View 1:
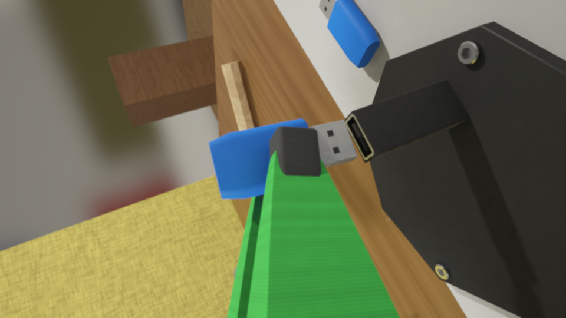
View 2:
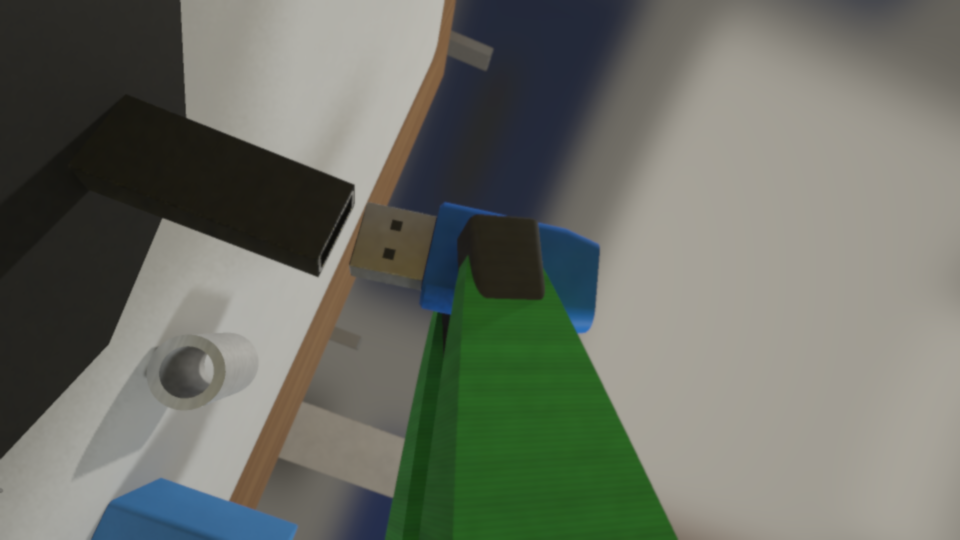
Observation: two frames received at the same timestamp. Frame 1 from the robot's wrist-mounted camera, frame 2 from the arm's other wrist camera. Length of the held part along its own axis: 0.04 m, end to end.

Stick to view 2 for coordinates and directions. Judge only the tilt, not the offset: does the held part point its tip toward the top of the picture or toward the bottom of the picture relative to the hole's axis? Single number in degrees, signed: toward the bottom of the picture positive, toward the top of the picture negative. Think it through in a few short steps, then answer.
Tip at (358, 238)
30 mm back along its center line: (535, 275)
If it were straight, that would be at (526, 303)
The difference has a component of 29.2 px toward the top of the picture
At about 5.92 px/mm, that's 29.2 / 5.92 = 4.9 mm
Its rear end leans asin(4.9 / 30) = 9° that way, so its tip points toward the bottom of the picture
Answer: 9
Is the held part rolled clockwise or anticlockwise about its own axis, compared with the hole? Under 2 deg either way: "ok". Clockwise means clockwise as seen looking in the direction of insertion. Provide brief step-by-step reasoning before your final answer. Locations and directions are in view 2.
Across its tip, its midline runs from (349, 270) to (367, 207)
Matched to the hole, that would run from (349, 270) to (367, 207)
So it's rolled about 0°
Answer: ok
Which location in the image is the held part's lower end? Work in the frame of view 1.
(348, 140)
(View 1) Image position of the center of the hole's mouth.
(359, 137)
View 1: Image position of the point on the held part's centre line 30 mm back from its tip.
(250, 162)
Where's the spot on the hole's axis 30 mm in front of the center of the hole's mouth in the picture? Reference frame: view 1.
(269, 170)
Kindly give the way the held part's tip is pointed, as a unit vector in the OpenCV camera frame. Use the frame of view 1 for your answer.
[0.95, -0.22, 0.22]
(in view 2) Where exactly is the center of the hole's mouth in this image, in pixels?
(336, 231)
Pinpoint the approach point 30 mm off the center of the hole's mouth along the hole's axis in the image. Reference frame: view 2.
(505, 296)
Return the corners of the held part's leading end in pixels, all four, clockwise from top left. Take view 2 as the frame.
(367, 200), (368, 214), (350, 276), (348, 265)
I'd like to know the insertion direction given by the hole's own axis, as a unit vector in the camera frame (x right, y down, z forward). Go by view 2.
[-0.93, -0.36, -0.07]
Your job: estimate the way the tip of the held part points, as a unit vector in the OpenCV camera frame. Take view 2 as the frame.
[-0.98, -0.21, -0.06]
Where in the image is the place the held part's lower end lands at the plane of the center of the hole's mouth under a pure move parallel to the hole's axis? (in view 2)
(337, 230)
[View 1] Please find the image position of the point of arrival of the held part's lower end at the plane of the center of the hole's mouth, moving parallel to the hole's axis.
(358, 136)
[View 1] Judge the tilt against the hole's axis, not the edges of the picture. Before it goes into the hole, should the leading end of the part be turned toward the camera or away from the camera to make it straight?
away
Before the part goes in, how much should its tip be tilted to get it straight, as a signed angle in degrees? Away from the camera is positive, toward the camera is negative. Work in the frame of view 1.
+6°
